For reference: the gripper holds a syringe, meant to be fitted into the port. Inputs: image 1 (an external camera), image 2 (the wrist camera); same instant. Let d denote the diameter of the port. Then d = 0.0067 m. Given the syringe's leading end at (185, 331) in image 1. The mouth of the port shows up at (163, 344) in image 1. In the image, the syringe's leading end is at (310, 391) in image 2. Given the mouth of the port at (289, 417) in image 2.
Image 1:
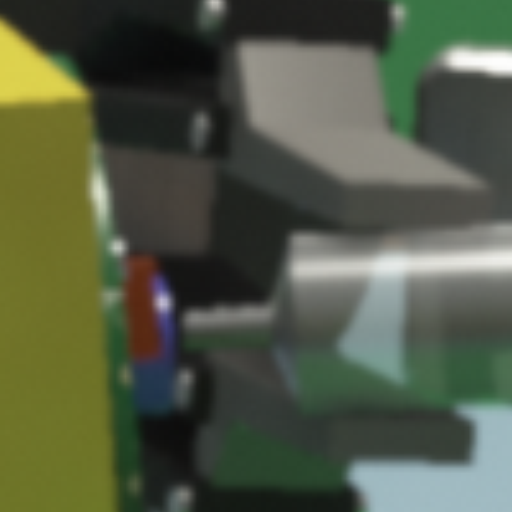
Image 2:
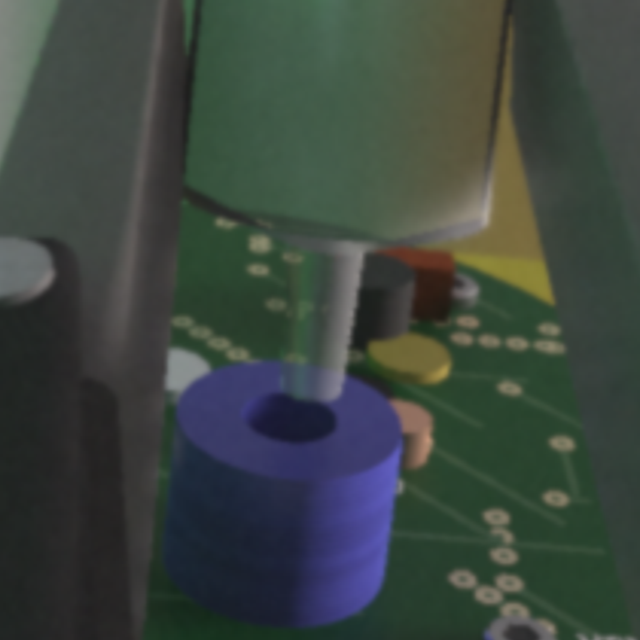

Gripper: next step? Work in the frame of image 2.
Swing the syringe's back end 11° closer to the camera, pivoting on its tip. Shift the syringe 1.2 mm left and 1.1 mm farther from the camera. Then push it straight in.
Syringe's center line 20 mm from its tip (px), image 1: (352, 323)
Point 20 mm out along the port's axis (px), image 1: (328, 331)
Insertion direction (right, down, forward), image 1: [-0.97, 0.09, -0.21]
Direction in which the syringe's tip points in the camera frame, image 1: [-1.00, 0.05, -0.03]
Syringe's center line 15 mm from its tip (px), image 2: (333, 178)
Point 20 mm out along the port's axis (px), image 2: (321, 153)
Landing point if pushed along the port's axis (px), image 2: (305, 427)
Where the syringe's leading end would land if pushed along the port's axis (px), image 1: (161, 333)
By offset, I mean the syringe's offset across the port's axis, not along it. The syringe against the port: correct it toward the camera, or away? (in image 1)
toward the camera
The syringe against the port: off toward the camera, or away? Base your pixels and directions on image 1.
away
